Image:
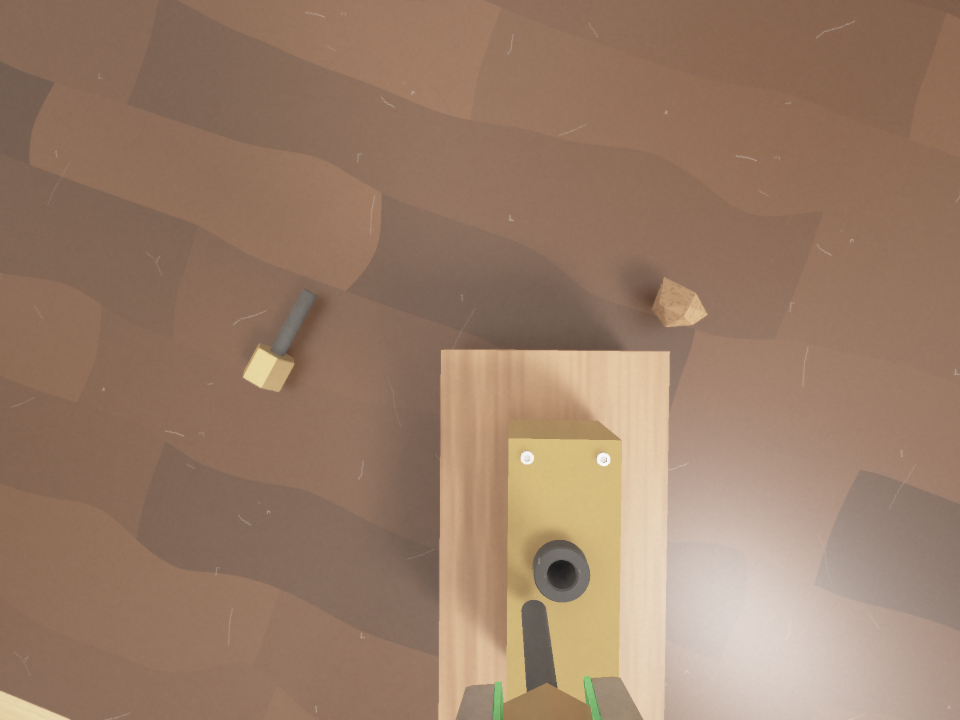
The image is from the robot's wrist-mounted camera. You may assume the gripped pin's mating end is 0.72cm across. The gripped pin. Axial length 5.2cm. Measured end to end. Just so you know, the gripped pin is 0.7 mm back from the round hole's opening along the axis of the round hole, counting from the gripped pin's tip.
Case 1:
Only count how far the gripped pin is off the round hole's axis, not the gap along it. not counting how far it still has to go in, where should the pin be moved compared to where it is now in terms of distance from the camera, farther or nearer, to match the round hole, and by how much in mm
nearer, 8.8 mm
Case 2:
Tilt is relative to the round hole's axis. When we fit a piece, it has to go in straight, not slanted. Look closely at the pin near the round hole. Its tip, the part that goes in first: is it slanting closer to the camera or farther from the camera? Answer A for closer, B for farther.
A
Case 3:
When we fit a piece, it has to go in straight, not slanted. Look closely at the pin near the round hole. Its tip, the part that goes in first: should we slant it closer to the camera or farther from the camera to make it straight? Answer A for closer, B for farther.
B
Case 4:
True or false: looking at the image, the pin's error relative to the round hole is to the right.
False
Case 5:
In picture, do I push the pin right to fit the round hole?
Yes
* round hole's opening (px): [561, 575]
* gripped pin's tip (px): [533, 611]
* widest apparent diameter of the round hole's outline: 30 px
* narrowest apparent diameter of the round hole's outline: 29 px
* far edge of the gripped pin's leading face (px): [535, 622]
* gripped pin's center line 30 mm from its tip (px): [543, 702]
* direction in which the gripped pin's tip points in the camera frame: [0.03, -0.17, 0.98]
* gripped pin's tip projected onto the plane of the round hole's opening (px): [533, 609]
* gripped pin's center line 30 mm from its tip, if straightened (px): [540, 683]
